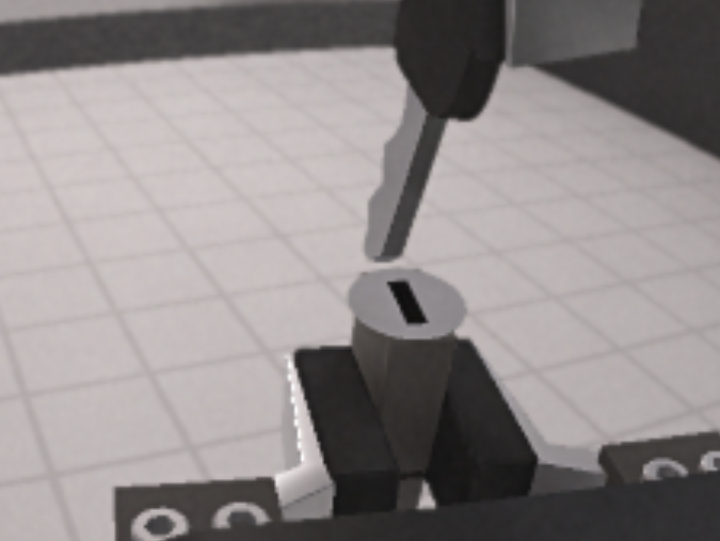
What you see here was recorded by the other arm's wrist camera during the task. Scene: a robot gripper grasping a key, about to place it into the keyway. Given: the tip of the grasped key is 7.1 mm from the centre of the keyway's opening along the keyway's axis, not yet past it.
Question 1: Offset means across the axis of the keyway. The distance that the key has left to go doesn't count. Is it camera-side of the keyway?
Yes.
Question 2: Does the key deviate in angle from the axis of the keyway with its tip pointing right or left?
left
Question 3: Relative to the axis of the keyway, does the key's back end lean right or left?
right
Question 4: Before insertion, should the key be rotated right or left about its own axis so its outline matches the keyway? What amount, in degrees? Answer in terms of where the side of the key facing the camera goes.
2° right
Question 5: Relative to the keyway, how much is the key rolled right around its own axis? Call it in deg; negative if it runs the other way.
-2
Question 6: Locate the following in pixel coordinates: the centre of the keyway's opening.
x=407, y=302
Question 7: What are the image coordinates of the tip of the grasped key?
x=374, y=255
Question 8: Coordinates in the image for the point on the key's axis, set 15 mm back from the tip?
x=411, y=143
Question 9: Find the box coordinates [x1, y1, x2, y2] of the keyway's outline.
[386, 280, 428, 325]
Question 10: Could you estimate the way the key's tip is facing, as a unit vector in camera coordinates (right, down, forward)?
[-0.18, 0.79, 0.59]
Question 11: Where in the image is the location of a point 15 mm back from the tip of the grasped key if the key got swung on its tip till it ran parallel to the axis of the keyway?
x=389, y=140
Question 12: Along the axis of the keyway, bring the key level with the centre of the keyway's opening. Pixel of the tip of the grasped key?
x=368, y=304
